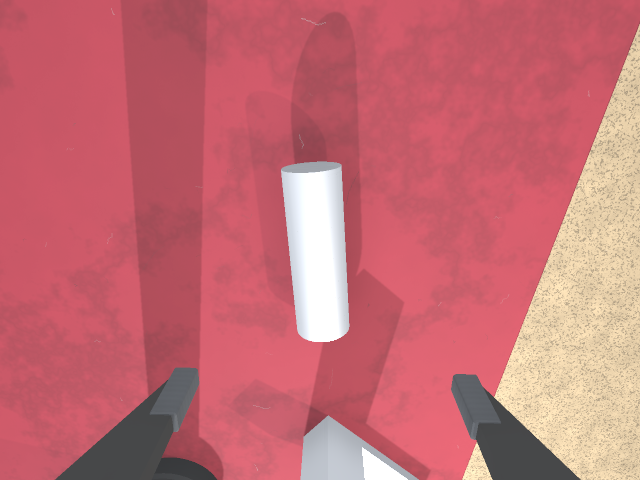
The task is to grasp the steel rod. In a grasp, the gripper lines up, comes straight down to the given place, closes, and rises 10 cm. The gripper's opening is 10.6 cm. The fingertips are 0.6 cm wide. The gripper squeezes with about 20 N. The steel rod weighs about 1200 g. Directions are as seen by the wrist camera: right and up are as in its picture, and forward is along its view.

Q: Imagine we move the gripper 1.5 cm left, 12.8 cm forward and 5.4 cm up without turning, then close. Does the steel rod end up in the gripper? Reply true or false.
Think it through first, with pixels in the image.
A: Open fingertips: (230, 244) and (373, 247)
Their height above the table: 0.9 cm
Way in: clear.
The fingers overlap it by 3.1 cm from their tips.
Width at the pads: 4.0 cm
Once gripped, the pads press on it head-on.
Weight: about 1200 g
Center of mass: (317, 252), 0.1 cm horizontally from the middle of where it's gripped
The pads can hold that.
Answer: true
